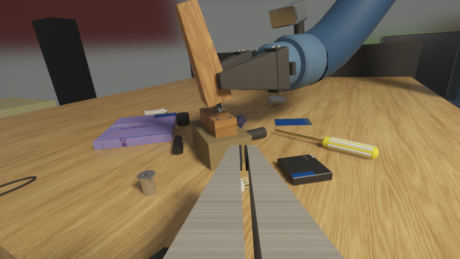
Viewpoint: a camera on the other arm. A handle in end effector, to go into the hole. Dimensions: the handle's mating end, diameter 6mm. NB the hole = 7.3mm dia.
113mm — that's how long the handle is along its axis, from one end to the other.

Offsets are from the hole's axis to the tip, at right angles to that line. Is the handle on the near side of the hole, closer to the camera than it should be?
Yes
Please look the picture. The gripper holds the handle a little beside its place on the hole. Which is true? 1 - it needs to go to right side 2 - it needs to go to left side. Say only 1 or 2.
2
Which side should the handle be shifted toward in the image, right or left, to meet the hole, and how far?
Left, 6.8 mm
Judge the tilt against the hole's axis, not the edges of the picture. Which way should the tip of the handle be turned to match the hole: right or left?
Left
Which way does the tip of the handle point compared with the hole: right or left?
Right
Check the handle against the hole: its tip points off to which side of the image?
Right
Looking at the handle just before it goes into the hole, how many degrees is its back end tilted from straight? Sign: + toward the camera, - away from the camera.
+10°
